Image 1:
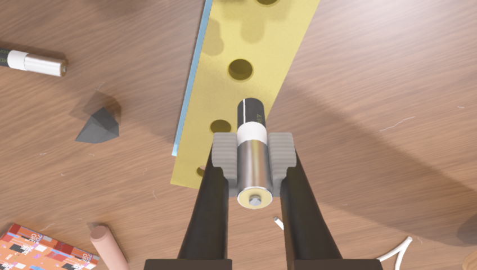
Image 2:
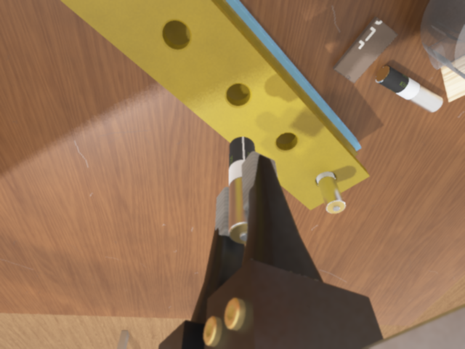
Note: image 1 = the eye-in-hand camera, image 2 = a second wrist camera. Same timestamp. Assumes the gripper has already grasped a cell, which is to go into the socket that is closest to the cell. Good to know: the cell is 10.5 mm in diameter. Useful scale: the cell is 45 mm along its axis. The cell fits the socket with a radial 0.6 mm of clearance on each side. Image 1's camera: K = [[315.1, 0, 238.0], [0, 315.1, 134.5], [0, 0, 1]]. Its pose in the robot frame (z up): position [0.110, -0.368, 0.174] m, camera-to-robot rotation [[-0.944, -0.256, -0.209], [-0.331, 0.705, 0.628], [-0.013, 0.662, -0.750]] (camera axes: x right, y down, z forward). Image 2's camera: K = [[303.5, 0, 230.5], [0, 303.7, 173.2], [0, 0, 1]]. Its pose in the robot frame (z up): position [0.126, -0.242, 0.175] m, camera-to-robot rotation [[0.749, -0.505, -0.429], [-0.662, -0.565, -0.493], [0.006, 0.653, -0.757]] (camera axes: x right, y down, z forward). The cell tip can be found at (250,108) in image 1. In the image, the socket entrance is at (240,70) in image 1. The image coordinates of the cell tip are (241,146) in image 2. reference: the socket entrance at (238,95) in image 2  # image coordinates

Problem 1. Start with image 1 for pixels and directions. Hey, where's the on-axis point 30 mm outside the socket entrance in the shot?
(239,107)

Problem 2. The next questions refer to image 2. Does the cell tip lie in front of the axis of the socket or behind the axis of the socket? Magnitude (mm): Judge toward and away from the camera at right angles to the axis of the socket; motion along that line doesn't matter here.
Behind, 5.4 mm

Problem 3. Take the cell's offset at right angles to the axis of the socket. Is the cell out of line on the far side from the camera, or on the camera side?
On the far side from the camera, 5.4 mm.

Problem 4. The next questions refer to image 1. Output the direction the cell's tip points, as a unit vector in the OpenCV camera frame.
[0.00, -0.66, 0.75]

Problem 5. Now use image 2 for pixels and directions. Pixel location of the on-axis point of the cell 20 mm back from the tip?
(243,179)

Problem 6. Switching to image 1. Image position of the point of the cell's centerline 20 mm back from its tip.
(252,142)

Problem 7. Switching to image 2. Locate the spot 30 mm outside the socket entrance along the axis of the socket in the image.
(240,129)

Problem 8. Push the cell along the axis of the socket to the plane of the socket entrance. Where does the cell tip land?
(239,105)

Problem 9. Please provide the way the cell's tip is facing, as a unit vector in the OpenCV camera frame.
[0.00, -0.66, 0.75]

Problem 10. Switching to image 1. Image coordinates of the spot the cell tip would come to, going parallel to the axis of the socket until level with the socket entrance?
(249,64)
